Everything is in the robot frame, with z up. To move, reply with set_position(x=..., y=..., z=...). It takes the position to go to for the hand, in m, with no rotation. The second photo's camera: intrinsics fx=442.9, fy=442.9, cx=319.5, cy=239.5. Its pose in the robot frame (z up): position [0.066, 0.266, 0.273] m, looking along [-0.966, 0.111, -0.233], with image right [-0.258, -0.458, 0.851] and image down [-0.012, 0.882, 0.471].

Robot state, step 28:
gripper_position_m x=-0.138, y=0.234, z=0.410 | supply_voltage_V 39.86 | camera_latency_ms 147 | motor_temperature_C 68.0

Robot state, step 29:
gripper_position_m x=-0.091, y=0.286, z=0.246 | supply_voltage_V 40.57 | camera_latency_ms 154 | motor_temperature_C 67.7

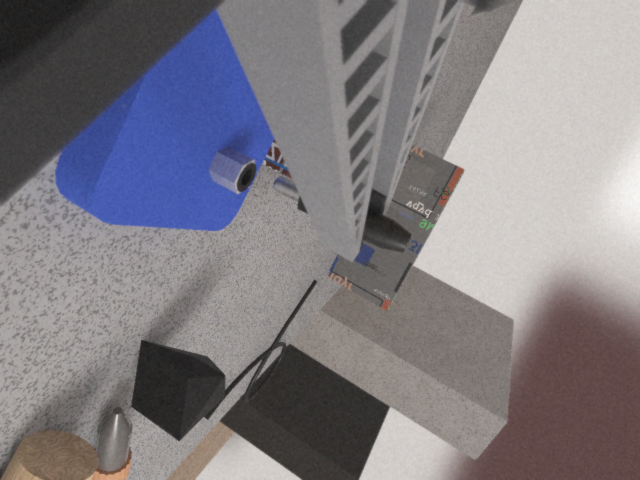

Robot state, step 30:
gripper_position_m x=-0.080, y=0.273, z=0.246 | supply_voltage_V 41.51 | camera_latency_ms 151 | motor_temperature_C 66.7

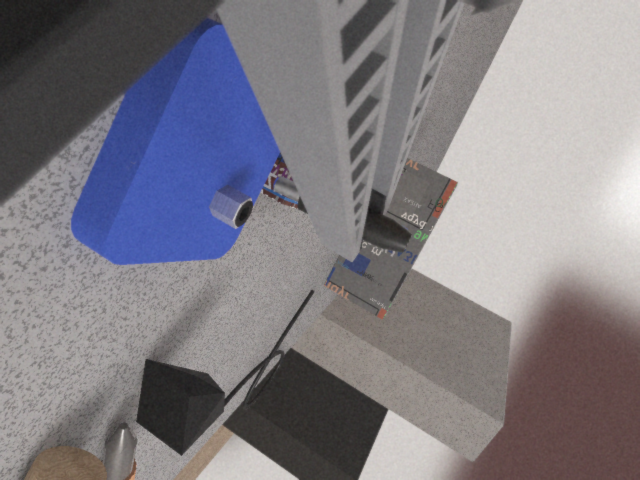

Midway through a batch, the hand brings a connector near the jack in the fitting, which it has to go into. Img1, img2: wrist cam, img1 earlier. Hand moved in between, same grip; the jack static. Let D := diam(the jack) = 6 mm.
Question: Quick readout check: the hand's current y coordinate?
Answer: 0.273

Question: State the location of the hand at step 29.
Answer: x=-0.091, y=0.286, z=0.246

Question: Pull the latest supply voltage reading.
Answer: 41.51 V
